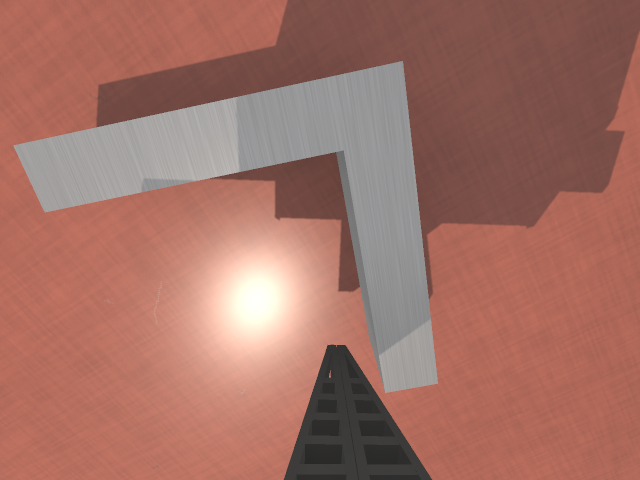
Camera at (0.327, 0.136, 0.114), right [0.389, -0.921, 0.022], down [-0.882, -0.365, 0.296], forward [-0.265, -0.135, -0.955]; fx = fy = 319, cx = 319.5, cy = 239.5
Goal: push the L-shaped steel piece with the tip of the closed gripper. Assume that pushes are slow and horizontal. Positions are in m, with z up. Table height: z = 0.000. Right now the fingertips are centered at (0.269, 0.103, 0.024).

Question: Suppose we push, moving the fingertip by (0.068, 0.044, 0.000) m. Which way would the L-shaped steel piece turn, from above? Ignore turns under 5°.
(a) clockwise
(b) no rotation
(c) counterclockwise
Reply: b
